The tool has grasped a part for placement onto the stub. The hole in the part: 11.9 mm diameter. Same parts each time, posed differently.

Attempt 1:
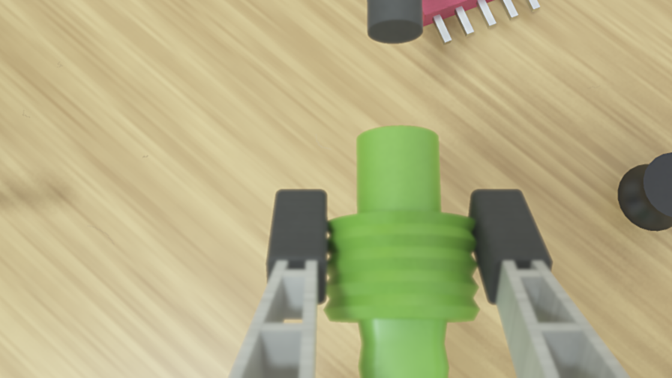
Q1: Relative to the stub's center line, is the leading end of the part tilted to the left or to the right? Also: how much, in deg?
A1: 0°
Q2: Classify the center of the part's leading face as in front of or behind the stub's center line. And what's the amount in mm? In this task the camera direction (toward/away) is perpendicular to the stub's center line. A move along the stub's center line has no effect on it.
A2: 0.0 mm
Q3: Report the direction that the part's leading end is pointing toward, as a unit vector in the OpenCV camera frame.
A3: [0.00, -0.97, 0.22]

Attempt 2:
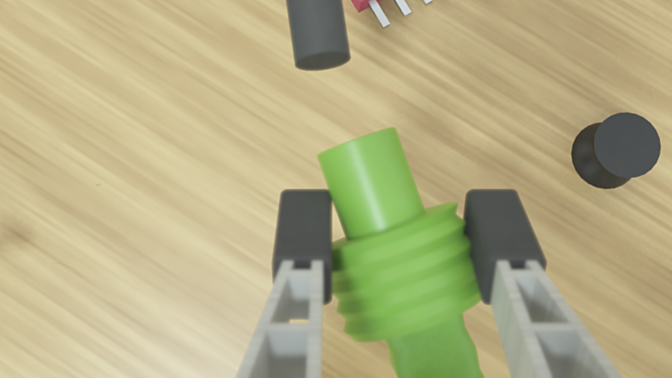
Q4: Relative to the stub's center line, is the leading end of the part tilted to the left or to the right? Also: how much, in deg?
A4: left, 11°
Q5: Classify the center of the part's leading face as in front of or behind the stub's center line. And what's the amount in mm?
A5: in front, 3.5 mm
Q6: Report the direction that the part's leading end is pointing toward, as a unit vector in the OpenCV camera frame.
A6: [-0.34, -0.94, 0.00]

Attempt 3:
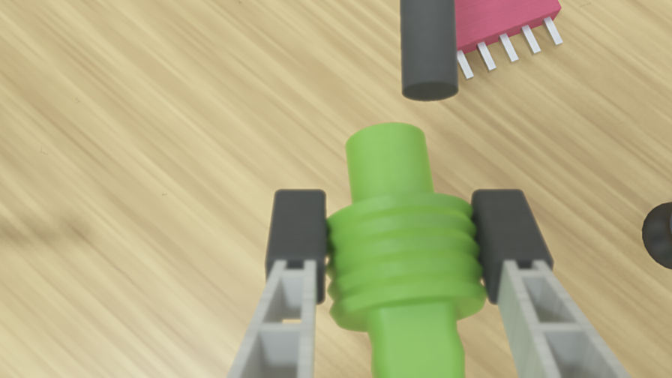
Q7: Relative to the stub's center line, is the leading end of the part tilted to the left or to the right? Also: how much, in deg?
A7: left, 7°
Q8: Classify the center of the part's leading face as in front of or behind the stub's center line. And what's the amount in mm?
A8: behind, 1.1 mm
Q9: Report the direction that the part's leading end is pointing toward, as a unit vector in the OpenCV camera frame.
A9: [-0.10, -0.91, 0.39]

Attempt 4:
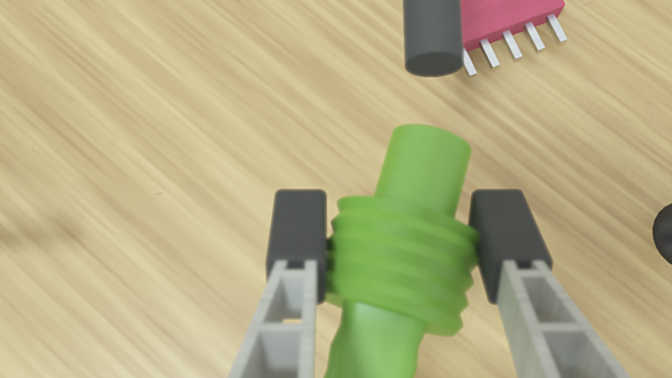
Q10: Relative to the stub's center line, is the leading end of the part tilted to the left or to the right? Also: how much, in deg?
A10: right, 16°
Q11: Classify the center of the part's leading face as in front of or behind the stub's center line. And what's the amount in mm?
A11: behind, 7.1 mm
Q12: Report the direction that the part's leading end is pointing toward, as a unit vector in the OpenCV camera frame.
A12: [0.29, -0.92, 0.26]

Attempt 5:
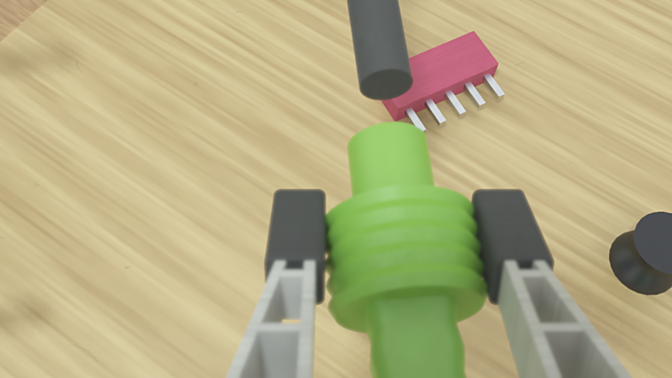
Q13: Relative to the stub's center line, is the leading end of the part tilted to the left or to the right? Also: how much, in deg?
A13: right, 1°
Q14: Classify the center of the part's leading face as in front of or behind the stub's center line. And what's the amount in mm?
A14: behind, 0.6 mm
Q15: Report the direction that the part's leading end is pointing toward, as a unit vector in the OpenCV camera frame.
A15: [-0.08, -0.88, 0.47]

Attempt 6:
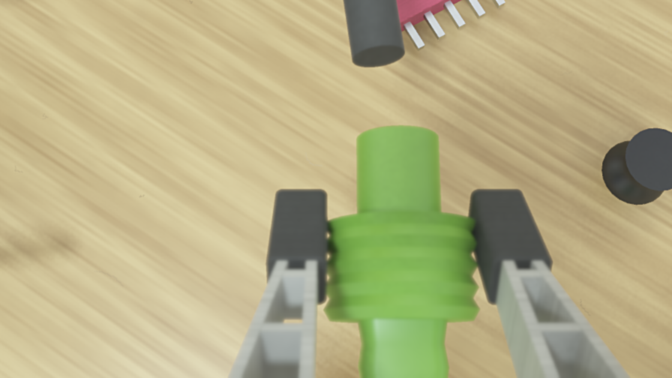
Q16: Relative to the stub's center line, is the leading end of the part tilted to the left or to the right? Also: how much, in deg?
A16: right, 7°
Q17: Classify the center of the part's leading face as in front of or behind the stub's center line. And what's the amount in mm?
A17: in front, 6.5 mm
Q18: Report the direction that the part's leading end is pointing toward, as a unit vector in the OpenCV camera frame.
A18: [0.00, -0.97, 0.22]

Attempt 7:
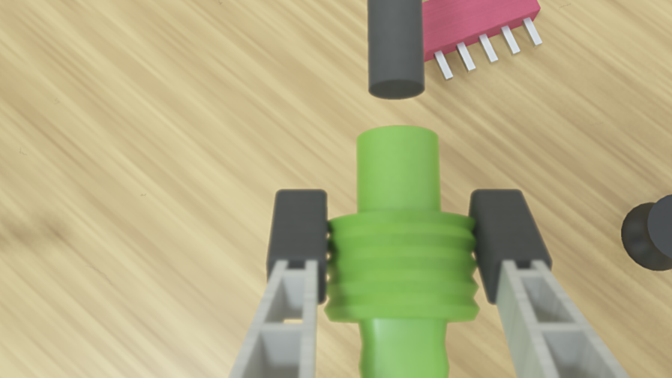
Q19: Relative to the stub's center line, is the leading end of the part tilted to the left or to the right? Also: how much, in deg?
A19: 0°
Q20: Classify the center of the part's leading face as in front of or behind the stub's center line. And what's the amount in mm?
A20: in front, 0.2 mm
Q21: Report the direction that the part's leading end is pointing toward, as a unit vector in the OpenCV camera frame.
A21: [0.00, -0.97, 0.23]

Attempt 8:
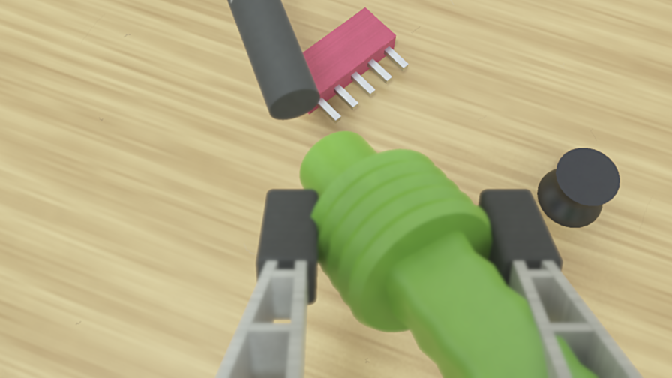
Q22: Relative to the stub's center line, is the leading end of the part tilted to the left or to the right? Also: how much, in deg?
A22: left, 13°
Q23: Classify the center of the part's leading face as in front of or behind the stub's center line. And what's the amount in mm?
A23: behind, 3.3 mm
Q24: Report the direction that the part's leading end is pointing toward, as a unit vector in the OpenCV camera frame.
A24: [-0.46, -0.57, 0.69]
